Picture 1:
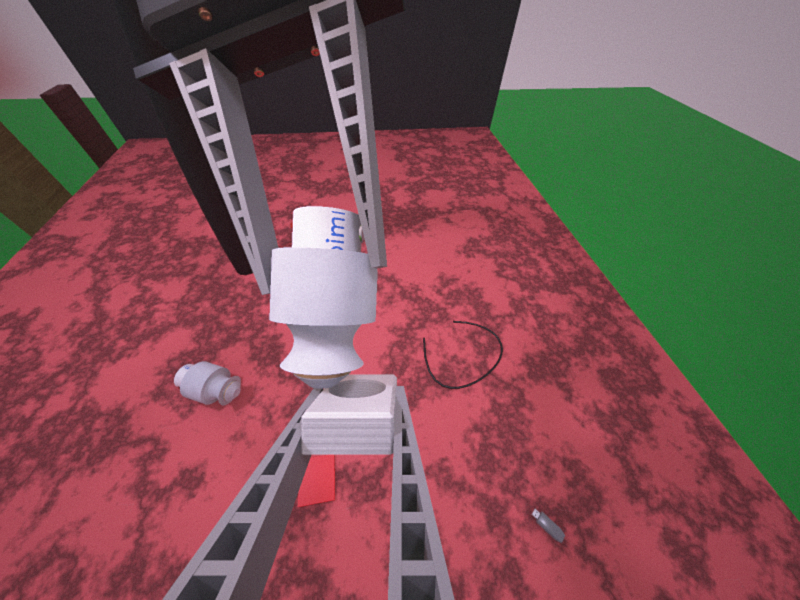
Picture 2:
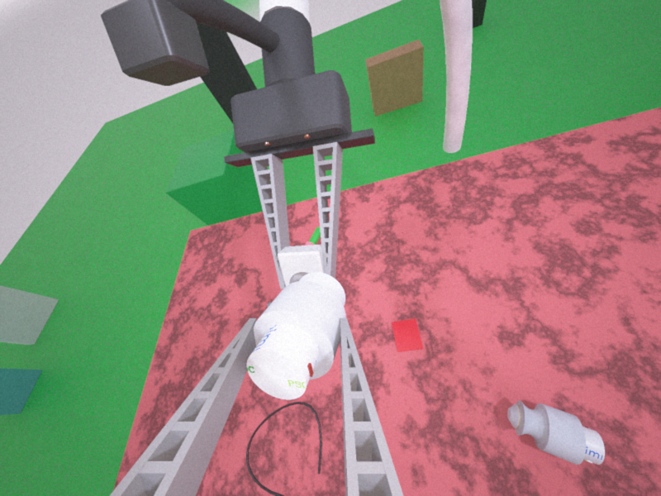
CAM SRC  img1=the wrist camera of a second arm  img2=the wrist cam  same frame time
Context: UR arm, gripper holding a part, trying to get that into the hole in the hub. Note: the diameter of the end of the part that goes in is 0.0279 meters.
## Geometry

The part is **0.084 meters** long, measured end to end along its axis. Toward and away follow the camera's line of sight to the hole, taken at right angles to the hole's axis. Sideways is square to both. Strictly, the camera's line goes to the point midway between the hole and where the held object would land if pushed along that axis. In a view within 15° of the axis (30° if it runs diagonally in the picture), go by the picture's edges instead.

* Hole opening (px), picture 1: [357, 387]
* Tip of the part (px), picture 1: [322, 384]
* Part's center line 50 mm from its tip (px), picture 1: [326, 285]
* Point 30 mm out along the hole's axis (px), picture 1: [357, 328]
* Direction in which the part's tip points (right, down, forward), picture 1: [-0.04, 1.00, 0.01]
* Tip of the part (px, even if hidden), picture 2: [324, 287]
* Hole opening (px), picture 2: [304, 286]
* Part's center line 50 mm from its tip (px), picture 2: [301, 329]
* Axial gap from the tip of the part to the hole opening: 1.6 mm
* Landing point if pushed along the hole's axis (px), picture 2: [324, 286]
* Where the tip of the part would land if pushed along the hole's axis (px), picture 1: [322, 387]
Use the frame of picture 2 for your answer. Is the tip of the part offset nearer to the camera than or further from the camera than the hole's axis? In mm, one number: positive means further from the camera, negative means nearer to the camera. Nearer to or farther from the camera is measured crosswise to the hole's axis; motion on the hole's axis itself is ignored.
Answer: -9.9
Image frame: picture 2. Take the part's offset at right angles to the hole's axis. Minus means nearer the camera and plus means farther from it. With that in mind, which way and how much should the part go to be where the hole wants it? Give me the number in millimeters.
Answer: +9.9 mm
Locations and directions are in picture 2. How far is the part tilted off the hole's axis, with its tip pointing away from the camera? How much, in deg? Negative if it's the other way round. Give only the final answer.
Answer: -1
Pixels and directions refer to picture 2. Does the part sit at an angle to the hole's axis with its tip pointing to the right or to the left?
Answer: Right
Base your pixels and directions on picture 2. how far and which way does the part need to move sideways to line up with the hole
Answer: 14.7 mm left
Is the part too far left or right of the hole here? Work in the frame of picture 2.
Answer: right
